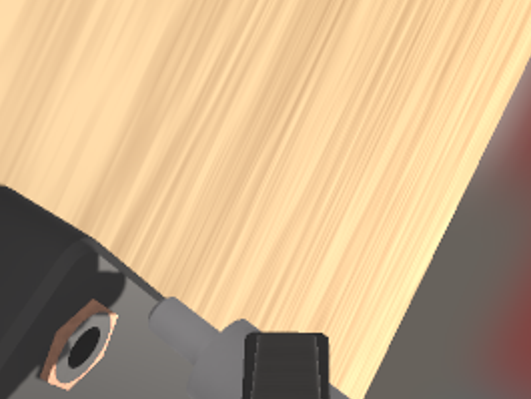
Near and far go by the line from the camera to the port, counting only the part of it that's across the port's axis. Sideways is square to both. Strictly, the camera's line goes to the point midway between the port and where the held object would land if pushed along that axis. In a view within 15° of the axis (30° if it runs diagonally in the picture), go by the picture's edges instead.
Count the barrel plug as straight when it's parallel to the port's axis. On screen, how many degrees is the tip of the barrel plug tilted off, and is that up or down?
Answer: 6°, up
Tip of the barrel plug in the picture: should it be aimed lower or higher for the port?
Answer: lower
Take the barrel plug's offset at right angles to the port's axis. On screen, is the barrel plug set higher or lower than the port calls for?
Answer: higher
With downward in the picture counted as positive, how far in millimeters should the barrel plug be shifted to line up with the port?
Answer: +9.0 mm
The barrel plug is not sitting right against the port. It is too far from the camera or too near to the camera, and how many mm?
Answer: Too far from the camera, by 5.8 mm.
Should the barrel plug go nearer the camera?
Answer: Yes
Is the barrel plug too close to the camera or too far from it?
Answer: Too far
